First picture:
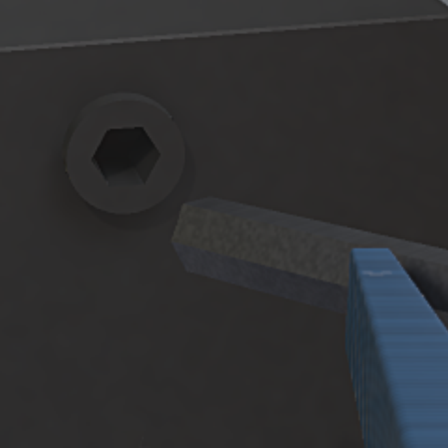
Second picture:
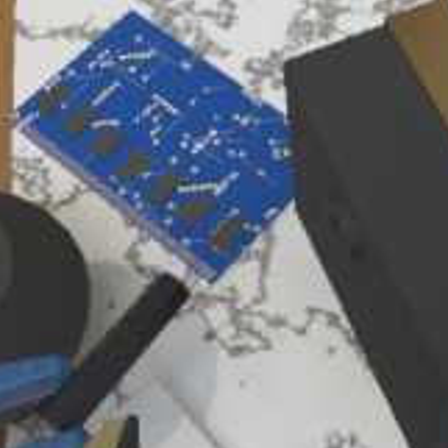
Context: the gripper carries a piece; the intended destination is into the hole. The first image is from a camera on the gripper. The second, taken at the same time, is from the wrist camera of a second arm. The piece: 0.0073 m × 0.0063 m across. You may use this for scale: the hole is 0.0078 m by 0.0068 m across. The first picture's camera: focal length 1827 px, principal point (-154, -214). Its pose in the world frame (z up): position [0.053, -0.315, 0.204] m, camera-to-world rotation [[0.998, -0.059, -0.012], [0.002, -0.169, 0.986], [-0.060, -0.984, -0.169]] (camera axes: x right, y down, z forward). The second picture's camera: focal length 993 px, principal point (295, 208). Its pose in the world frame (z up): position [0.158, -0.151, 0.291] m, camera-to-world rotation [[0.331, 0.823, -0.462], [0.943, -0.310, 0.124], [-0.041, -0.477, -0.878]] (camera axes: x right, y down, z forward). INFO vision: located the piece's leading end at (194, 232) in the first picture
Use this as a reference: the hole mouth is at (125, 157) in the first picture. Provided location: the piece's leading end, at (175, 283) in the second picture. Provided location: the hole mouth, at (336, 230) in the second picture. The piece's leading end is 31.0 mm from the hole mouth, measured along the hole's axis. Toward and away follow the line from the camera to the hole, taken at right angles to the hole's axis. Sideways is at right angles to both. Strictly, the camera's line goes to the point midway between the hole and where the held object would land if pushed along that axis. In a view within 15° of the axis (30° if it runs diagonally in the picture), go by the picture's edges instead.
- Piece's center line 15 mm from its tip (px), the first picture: (322, 264)
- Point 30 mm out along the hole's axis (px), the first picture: (191, 272)
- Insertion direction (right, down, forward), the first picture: [-0.06, -0.17, 0.98]
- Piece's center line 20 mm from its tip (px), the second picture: (102, 369)
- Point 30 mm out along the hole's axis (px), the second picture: (184, 290)
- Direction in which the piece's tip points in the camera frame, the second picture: [0.56, -0.68, 0.47]
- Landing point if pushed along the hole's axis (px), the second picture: (337, 220)
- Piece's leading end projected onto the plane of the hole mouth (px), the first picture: (126, 118)
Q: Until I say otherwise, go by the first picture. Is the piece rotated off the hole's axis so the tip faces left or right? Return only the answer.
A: Left
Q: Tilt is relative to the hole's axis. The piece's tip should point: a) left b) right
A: b
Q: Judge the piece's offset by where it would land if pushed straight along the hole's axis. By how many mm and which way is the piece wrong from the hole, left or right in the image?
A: 2.2 mm right
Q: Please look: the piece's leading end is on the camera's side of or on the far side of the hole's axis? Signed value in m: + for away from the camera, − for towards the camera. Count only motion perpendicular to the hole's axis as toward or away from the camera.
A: -0.0039
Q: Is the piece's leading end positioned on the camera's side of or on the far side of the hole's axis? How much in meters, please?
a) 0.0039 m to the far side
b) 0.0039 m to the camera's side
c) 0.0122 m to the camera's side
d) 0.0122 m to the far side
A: b
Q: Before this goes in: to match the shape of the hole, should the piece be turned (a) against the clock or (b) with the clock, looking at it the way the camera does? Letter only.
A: a
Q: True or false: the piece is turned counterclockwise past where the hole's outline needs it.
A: False
